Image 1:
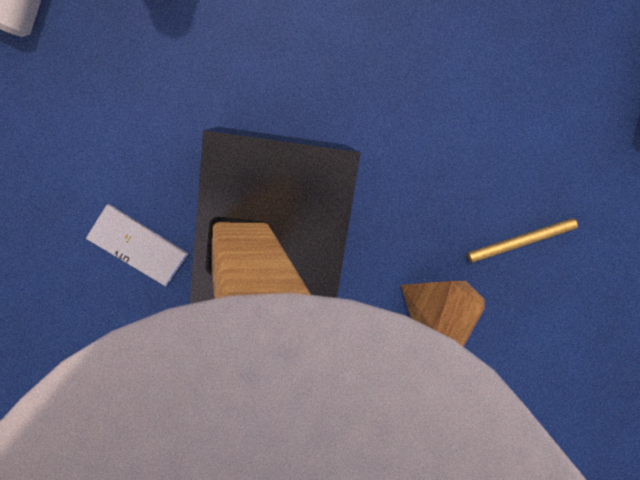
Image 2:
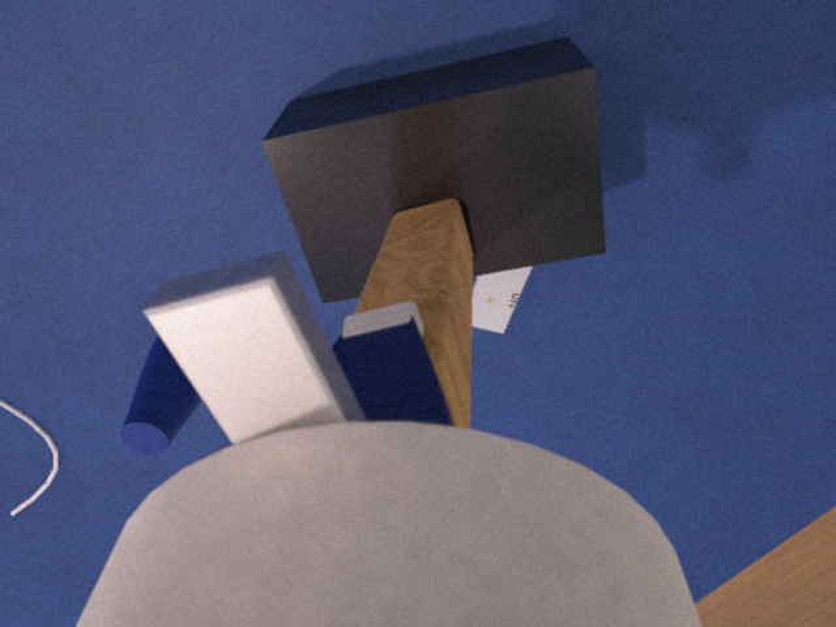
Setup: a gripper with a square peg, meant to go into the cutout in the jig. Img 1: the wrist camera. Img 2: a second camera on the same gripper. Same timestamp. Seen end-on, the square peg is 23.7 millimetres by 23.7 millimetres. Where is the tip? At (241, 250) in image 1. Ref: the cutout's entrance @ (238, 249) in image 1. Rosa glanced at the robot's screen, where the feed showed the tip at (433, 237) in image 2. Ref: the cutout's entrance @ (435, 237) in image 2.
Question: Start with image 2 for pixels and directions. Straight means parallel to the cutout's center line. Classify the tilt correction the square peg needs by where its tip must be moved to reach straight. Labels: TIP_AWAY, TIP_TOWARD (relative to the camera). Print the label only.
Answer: TIP_TOWARD

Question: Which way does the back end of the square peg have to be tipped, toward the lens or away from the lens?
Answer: Away from the lens

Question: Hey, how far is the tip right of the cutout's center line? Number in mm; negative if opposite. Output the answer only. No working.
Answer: -1

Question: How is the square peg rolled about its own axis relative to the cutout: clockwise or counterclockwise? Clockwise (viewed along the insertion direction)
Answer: counterclockwise

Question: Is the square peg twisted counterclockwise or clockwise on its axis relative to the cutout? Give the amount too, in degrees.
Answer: counterclockwise, 4°

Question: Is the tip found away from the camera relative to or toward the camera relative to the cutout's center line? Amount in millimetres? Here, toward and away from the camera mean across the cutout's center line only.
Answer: toward, 1 mm
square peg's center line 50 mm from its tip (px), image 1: (253, 291)
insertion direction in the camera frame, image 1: [-0.08, -0.26, 0.96]
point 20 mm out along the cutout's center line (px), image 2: (435, 266)
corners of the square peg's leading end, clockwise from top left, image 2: (391, 214), (457, 196), (474, 260), (410, 275)
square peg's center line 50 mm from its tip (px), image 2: (421, 296)
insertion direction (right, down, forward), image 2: [0.02, -0.57, 0.82]
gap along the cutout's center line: 2 mm
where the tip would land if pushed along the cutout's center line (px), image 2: (433, 234)
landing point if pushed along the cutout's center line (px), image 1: (241, 248)
